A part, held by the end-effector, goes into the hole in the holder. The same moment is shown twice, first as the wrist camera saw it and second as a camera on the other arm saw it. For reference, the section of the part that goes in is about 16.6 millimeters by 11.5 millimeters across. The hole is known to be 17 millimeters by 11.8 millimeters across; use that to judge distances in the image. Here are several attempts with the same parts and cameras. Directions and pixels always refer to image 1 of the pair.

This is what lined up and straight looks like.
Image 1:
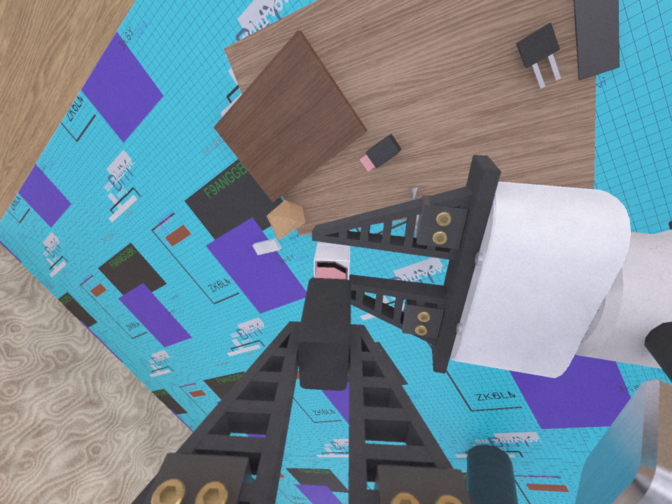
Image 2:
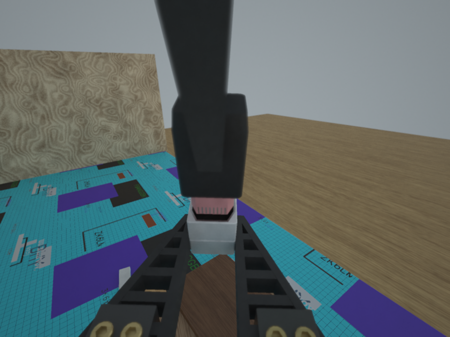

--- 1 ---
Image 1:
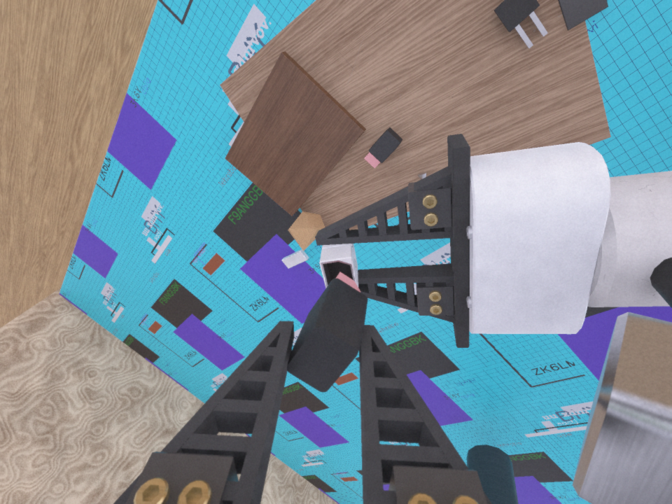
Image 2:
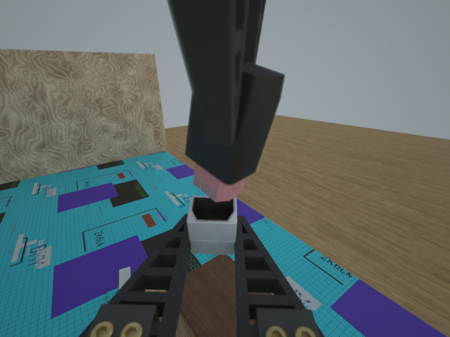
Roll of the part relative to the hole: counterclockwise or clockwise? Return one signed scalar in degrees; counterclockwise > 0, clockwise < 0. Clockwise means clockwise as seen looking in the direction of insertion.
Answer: -42

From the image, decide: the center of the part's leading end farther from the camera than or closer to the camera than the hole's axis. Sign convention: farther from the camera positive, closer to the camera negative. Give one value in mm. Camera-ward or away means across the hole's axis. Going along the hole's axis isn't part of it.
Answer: -1.2
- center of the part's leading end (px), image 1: (341, 294)
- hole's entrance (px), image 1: (339, 278)
